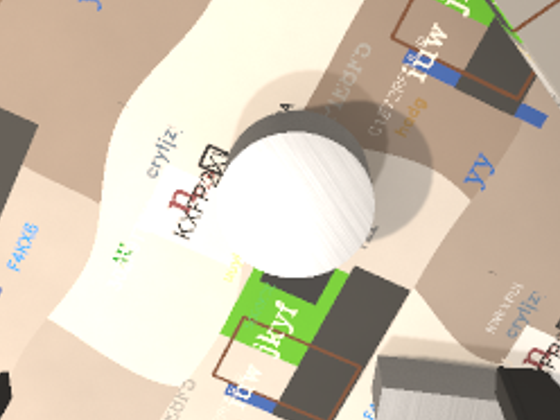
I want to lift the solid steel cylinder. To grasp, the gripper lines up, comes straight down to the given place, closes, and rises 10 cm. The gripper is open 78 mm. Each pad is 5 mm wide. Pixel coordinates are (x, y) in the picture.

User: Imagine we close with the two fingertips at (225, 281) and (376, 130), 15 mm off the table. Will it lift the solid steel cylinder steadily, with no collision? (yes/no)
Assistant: yes
